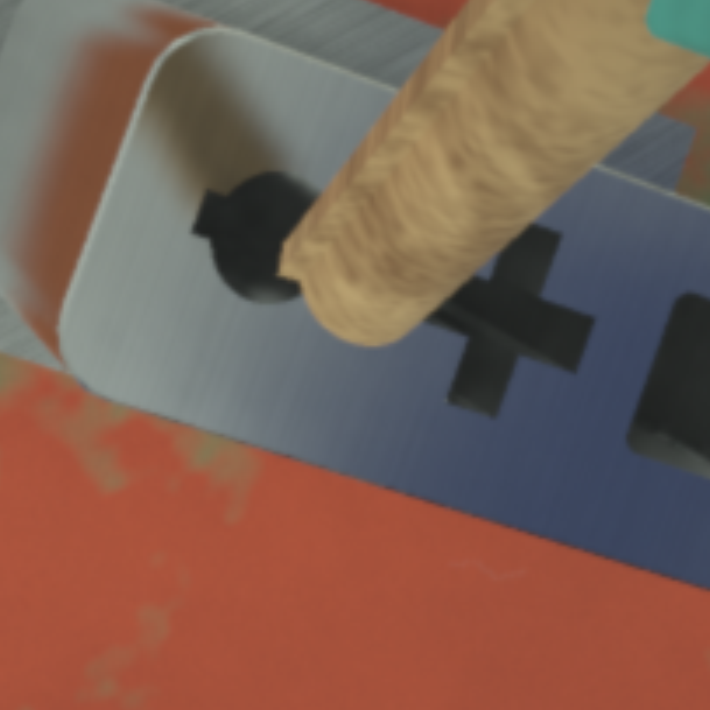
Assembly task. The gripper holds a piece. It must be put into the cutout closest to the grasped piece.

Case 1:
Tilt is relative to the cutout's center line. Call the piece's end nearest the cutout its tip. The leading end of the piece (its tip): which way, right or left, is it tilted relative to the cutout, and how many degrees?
Right, 7°
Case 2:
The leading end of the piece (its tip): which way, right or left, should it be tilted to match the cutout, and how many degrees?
Left, 7°
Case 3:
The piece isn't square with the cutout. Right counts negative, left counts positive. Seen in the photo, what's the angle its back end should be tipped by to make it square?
-7°
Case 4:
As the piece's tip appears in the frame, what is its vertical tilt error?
Tip tilted down
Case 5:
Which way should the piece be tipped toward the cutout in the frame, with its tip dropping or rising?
rising
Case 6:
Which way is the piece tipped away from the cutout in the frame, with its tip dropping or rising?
dropping
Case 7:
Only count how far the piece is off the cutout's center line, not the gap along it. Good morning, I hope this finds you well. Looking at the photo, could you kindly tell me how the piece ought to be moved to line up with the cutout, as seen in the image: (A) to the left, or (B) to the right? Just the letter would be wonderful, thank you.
A
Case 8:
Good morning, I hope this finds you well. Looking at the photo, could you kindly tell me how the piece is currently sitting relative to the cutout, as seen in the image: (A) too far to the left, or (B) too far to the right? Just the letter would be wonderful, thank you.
B
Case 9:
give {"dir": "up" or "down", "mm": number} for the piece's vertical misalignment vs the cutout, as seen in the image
{"dir": "down", "mm": 1.5}
